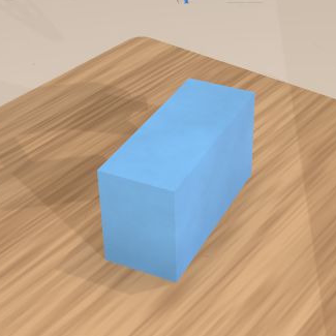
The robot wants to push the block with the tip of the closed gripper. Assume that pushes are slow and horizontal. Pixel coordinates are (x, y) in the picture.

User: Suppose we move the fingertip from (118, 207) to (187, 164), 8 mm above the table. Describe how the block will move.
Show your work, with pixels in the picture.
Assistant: In the picture, it goes mostly right.
The center of mass is at (183, 172). Projected to the push's height, it's at (183, 204).
The push's line passes above the center of mass.
Pushing right, above the center of mass, turns it clockwise.
Answer: It slides, and turns clockwise by about 10° (seen from above).
